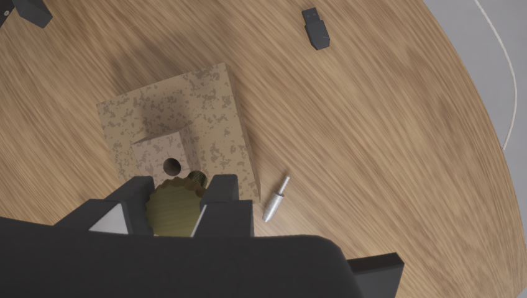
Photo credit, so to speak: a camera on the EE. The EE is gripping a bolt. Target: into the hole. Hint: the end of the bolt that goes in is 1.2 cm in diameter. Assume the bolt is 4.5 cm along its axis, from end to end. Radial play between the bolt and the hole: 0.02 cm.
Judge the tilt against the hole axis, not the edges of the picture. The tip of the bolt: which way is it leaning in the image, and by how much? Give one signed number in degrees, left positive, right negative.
2°

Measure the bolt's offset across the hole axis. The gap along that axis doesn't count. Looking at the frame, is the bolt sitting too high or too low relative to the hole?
Too low

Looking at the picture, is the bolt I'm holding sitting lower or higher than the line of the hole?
lower

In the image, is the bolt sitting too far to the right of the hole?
Yes

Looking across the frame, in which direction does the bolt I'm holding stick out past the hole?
To the right.
